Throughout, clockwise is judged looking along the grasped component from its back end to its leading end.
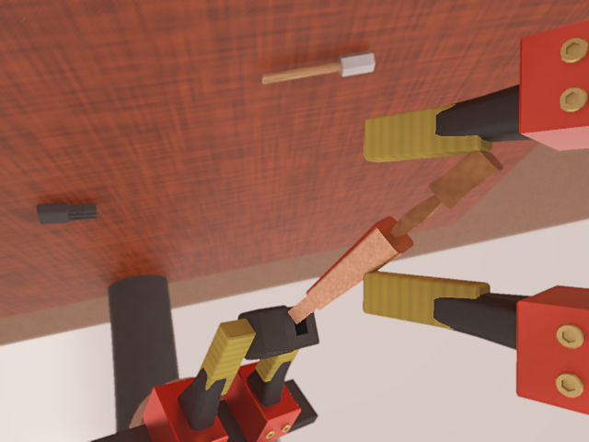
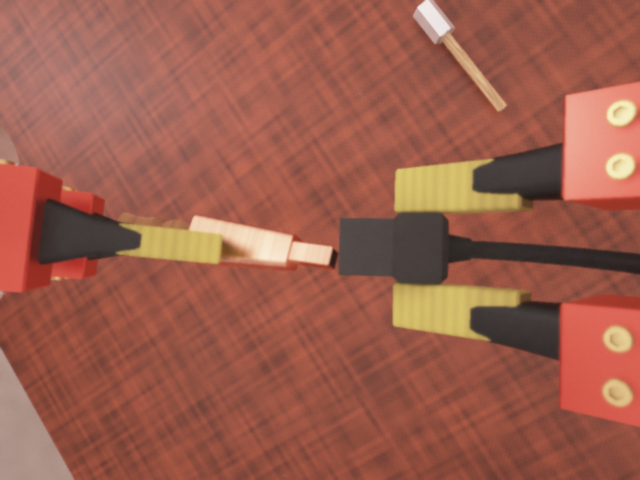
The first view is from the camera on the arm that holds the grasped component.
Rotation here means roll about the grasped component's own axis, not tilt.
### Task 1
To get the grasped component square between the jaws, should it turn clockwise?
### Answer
Yes
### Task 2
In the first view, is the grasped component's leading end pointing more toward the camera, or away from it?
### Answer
Away
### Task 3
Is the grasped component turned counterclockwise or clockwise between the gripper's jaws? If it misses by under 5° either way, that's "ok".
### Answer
Counterclockwise
